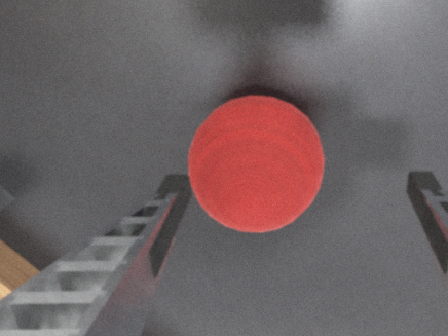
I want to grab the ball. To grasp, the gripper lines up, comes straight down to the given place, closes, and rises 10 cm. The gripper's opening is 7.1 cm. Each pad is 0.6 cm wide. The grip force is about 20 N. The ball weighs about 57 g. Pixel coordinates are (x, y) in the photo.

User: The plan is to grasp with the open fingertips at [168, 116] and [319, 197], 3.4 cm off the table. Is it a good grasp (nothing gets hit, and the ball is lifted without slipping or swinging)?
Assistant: Yes.
